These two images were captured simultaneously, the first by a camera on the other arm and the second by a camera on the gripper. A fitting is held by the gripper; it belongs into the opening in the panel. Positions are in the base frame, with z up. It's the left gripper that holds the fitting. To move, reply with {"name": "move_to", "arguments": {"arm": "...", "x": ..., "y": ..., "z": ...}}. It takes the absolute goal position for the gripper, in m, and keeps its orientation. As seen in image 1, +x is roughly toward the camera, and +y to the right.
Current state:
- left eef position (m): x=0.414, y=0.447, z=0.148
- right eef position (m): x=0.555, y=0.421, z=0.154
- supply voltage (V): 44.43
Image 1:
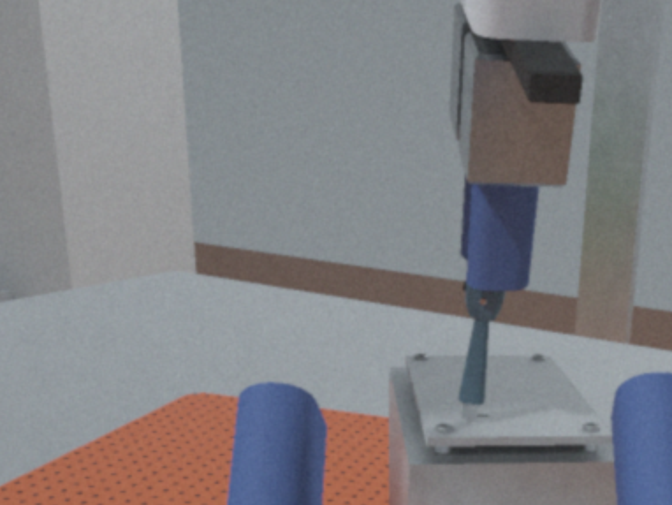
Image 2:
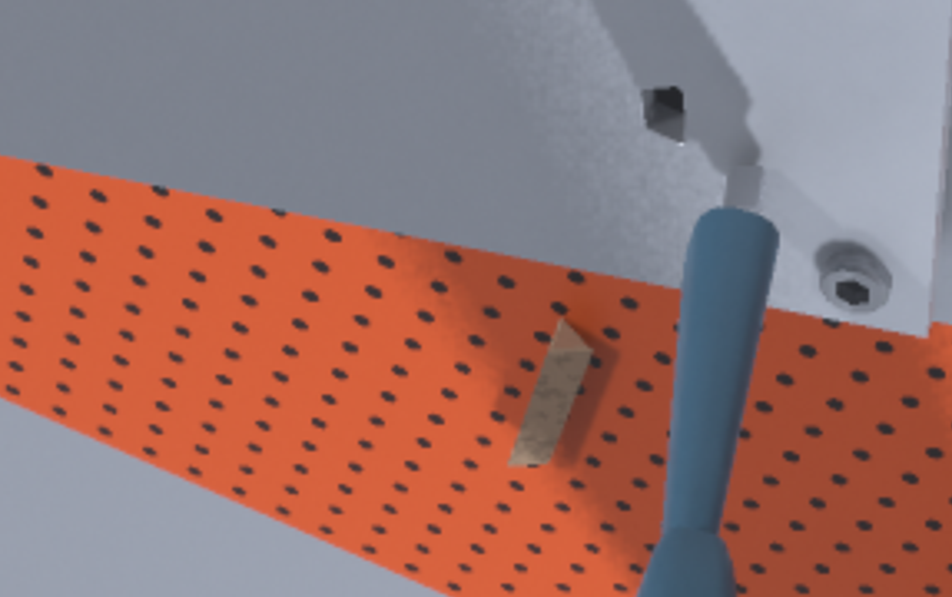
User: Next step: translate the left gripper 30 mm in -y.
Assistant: {"name": "move_to", "arguments": {"arm": "left", "x": 0.414, "y": 0.417, "z": 0.148}}
